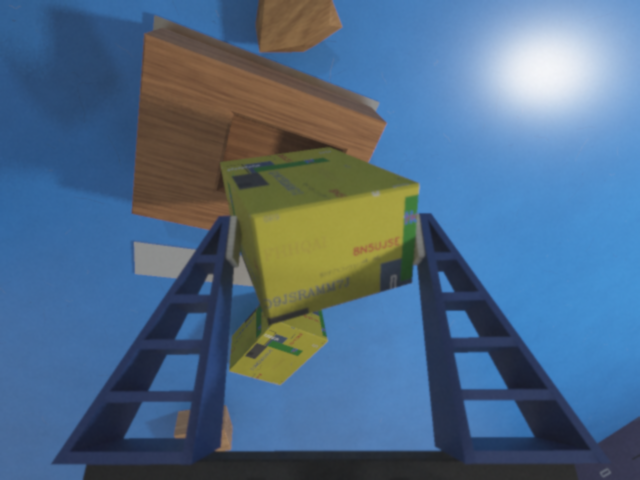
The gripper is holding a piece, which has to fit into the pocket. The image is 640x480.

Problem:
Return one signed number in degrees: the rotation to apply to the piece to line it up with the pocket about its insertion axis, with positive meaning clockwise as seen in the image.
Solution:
21
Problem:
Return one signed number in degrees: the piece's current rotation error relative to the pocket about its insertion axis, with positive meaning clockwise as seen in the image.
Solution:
-21
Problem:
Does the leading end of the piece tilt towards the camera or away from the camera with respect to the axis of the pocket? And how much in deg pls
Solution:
away, 11°
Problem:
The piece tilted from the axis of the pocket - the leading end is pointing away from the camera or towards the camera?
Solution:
away
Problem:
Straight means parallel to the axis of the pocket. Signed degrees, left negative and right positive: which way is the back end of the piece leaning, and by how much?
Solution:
+14°
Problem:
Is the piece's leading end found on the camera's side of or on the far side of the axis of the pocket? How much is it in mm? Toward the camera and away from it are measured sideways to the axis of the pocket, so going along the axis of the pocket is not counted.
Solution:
far side, 0.2 mm
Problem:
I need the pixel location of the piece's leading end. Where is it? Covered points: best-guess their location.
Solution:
(281, 191)
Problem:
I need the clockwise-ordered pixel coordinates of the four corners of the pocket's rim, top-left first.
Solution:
(233, 114), (344, 150), (316, 216), (216, 192)
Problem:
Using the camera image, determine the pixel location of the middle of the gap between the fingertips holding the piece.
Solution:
(324, 220)
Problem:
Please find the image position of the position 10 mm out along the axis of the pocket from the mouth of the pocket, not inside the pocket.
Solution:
(280, 180)
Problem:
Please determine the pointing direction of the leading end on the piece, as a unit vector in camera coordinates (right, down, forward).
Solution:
[-0.36, -0.39, 0.85]
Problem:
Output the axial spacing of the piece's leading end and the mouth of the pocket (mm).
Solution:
22.0 mm
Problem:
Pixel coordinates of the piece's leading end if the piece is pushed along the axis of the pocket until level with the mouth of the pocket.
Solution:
(279, 172)
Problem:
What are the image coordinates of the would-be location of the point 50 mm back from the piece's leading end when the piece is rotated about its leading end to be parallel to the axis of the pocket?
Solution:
(288, 258)
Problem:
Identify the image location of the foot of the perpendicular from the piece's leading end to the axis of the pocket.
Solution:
(281, 191)
